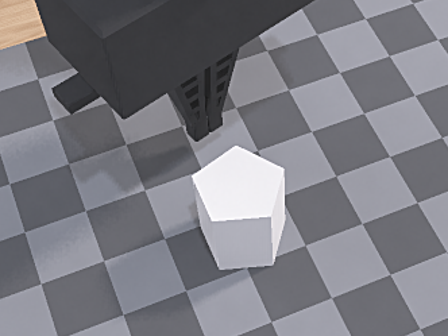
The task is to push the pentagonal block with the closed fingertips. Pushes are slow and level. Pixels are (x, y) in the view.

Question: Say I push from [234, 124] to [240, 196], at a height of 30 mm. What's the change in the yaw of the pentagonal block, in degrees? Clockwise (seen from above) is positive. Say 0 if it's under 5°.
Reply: 0
